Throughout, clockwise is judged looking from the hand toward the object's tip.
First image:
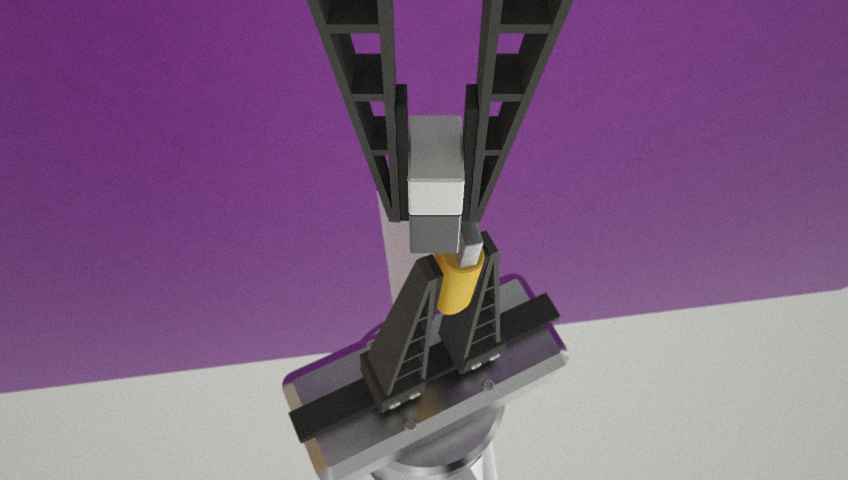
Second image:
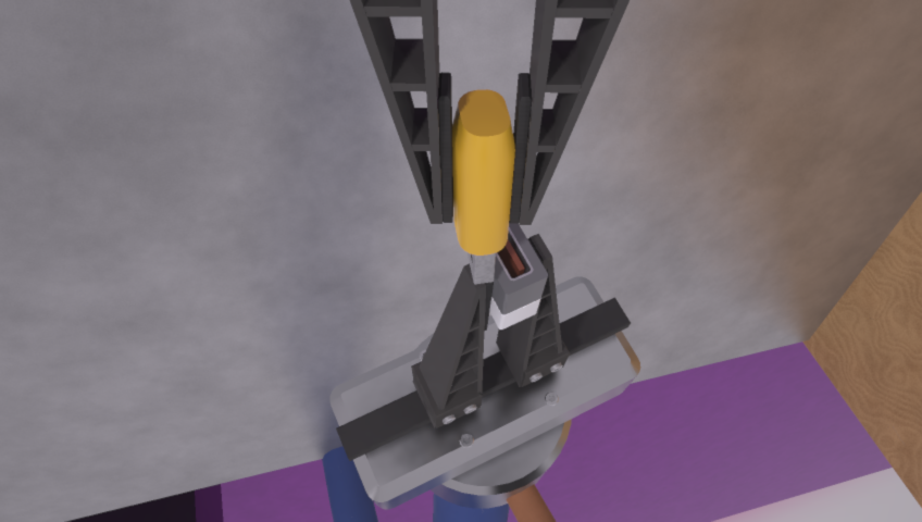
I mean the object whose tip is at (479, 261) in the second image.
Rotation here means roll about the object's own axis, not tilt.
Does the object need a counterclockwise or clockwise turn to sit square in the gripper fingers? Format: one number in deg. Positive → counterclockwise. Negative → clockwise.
-11
